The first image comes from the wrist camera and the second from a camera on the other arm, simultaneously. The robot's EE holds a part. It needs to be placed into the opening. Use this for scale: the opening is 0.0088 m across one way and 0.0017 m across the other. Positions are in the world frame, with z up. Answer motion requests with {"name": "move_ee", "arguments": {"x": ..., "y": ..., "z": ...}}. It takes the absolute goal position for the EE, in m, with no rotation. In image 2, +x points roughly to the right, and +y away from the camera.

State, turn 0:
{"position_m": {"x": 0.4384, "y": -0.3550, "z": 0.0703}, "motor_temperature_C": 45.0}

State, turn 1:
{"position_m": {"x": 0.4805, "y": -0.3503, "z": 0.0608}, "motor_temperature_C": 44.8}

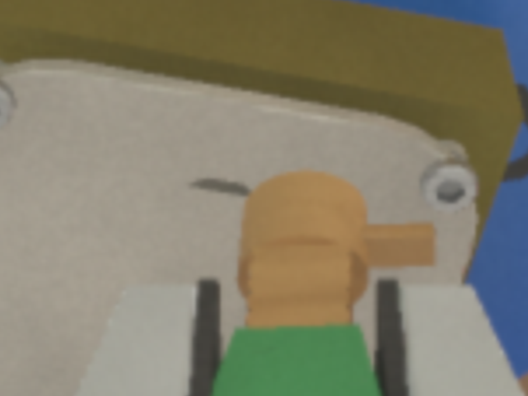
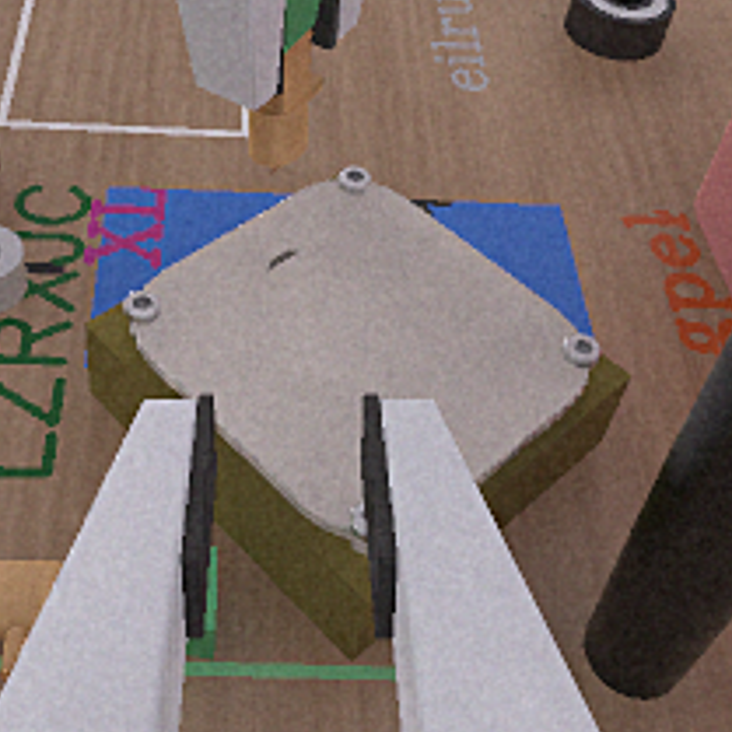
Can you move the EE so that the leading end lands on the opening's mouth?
{"name": "move_ee", "arguments": {"x": 0.4817, "y": -0.3626, "z": 0.0488}}

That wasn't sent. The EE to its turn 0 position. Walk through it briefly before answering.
Now at {"x": 0.4805, "y": -0.3503, "z": 0.0608}
Move by {"x": -0.0421, "y": -0.0047, "z": 0.0095}
x: 0.4805 - 0.0421 = 0.4384
y: -0.3503 - 0.0047 = -0.3550
z: 0.0608 + 0.0095 = 0.0703
Answer: {"name": "move_ee", "arguments": {"x": 0.4384, "y": -0.3550, "z": 0.0703}}

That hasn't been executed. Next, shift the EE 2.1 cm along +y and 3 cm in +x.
{"name": "move_ee", "arguments": {"x": 0.5105, "y": -0.3293, "z": 0.0608}}
